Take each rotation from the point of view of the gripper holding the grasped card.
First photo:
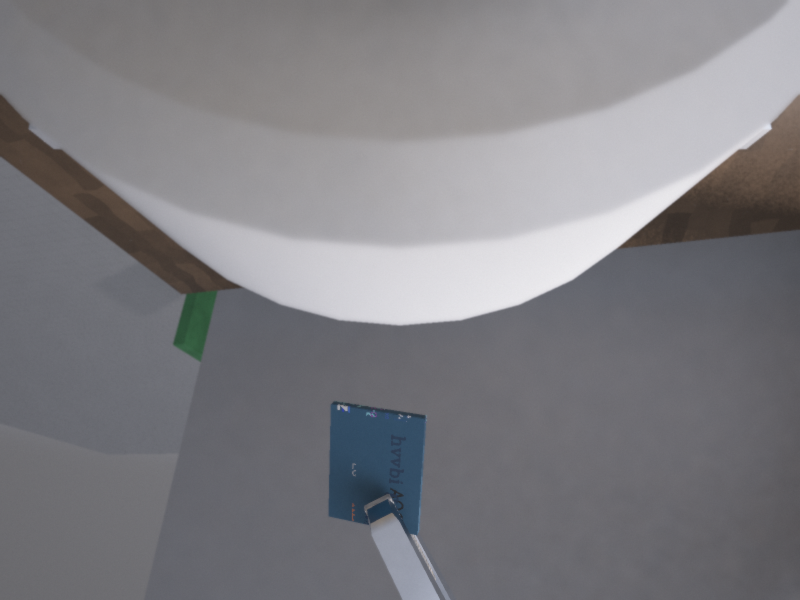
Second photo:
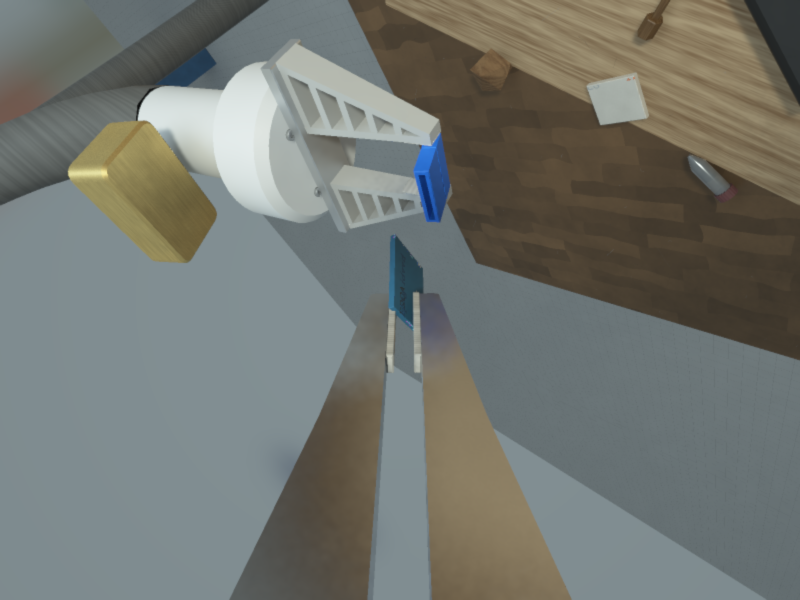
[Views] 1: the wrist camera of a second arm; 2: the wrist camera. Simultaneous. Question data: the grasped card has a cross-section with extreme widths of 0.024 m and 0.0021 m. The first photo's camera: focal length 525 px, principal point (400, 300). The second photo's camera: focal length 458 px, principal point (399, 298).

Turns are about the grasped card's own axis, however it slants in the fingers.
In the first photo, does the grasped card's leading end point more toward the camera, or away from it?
toward
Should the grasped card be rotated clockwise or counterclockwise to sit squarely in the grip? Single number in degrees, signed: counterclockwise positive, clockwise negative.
-26
